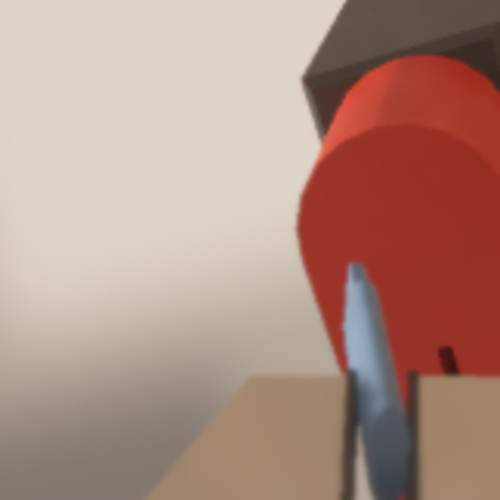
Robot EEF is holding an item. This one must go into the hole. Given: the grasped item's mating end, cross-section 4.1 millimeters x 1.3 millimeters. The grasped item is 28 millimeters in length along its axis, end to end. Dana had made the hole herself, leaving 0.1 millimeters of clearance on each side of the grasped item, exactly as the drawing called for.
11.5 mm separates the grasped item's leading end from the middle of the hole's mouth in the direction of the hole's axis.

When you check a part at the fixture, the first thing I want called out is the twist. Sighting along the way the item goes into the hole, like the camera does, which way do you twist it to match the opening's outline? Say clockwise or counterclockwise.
counterclockwise
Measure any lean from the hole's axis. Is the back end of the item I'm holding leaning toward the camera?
Yes.
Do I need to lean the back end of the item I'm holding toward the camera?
No.
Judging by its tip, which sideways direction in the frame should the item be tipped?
Right
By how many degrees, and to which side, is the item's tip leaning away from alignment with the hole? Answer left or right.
11 degrees, left
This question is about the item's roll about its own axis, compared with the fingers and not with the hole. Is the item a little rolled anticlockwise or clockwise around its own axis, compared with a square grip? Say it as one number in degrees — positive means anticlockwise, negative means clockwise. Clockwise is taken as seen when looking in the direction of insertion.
-1
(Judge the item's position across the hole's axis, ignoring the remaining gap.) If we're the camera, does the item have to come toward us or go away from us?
away from us
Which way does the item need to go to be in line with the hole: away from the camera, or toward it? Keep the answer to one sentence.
It needs to go away from the camera.
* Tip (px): [355, 287]
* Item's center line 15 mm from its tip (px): [371, 367]
